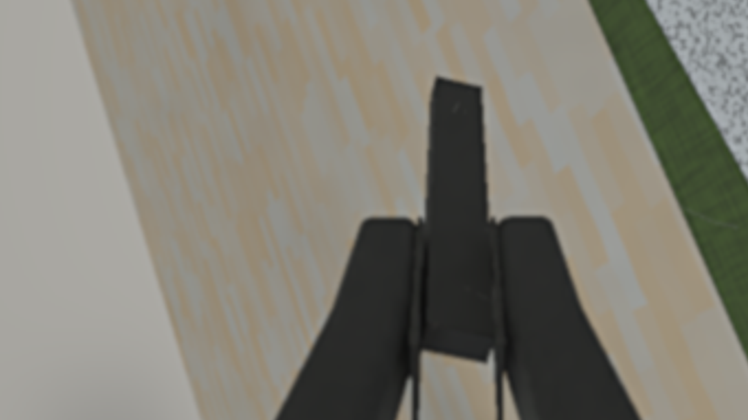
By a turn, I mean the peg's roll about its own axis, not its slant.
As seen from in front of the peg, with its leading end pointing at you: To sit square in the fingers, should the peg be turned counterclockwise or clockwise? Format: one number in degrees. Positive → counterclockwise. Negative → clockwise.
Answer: -15
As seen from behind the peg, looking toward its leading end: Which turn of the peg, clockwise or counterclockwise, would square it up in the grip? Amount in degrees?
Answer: counterclockwise, 15°
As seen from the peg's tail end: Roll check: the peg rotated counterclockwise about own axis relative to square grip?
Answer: no
